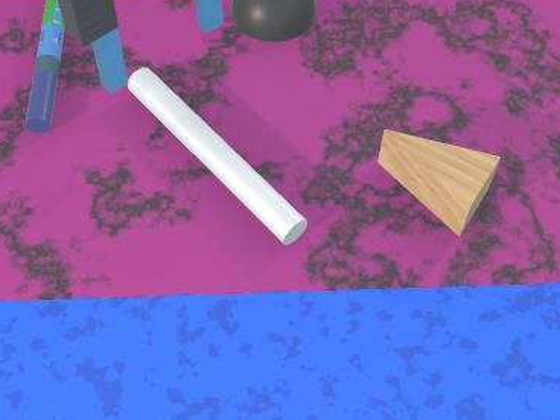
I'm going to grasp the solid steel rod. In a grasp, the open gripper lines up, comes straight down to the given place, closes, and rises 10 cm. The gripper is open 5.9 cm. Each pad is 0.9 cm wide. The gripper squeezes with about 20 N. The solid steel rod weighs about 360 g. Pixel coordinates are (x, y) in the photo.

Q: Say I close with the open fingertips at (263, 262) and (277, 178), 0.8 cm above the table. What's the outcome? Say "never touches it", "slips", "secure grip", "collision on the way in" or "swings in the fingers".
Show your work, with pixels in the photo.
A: Way in: clear.
The fingers overlap it by 1.2 cm from their tips.
Width at the pads: 3.3 cm
Once gripped, the pads press on it about 15° from head-on.
Weight: about 360 g
Center of mass: (212, 151), 5.7 cm horizontally from the middle of where it's gripped
That's more twist than the pads can resist.
Answer: swings in the fingers
